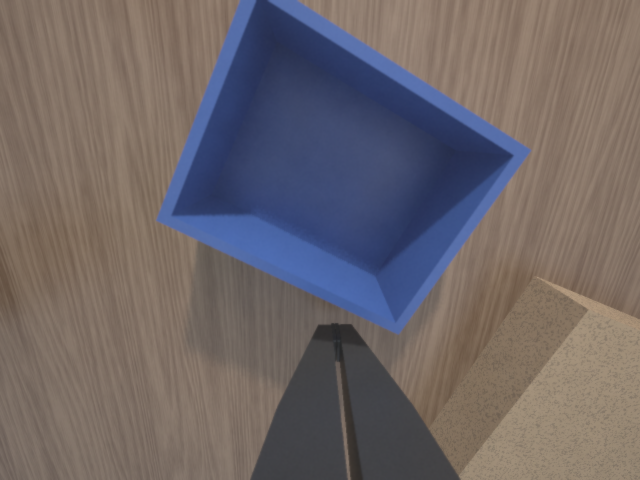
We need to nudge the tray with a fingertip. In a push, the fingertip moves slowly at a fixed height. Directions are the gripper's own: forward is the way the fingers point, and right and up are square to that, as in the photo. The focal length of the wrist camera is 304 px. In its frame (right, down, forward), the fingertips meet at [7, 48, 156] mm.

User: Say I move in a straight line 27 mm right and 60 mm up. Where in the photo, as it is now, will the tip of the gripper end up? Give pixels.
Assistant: [397, 219]

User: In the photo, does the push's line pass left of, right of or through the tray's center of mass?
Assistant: Right of it

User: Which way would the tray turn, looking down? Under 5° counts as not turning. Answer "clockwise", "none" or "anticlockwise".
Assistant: anticlockwise

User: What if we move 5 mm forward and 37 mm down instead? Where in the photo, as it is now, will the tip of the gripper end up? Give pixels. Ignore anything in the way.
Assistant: [332, 382]
